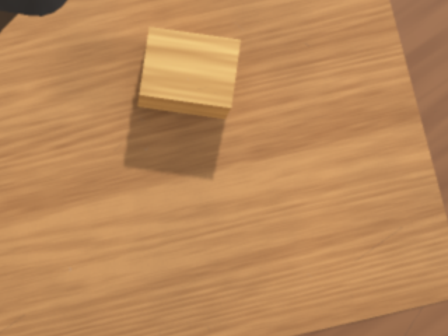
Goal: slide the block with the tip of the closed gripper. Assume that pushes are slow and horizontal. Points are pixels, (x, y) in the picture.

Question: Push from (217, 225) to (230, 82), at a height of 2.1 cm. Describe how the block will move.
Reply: It slides, and turns counterclockwise by about 35° (seen from above).

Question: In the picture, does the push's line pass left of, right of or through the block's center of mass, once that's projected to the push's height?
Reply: Right of it

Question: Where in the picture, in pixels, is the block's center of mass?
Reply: (188, 73)

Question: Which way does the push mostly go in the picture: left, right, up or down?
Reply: up
